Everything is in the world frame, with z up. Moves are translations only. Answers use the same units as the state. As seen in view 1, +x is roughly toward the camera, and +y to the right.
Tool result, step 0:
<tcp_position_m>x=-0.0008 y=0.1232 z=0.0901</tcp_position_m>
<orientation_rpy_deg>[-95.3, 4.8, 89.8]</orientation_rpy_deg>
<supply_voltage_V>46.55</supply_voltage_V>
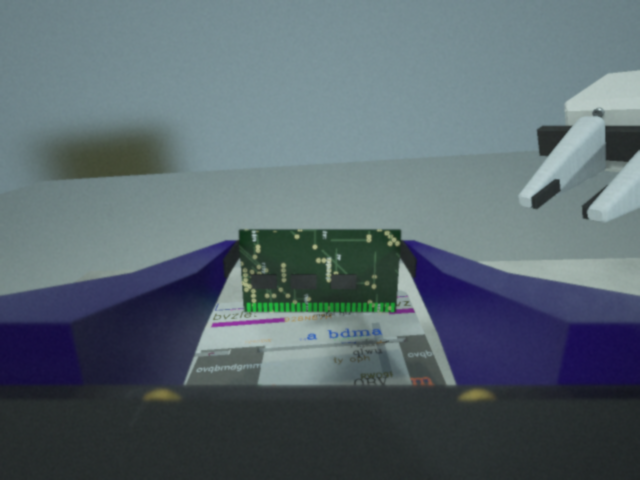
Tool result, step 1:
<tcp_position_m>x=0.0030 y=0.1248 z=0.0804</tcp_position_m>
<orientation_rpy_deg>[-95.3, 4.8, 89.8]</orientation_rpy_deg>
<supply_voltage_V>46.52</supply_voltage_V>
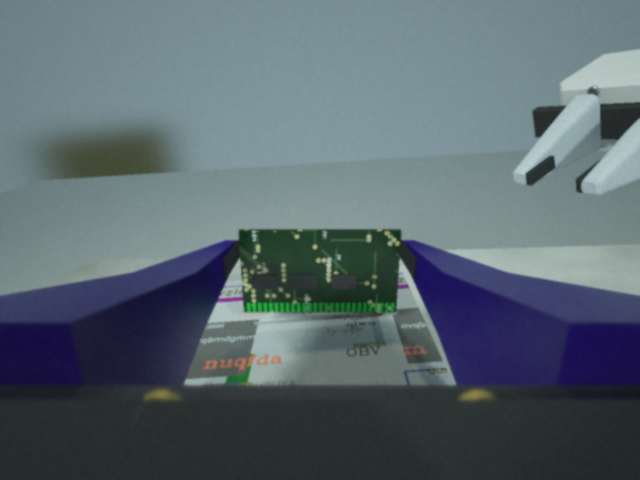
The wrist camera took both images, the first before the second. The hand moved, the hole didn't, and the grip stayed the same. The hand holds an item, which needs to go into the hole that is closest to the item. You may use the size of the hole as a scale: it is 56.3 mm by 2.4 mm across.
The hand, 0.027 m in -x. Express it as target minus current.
x=-0.0270 y=0.0000 z=0.0000
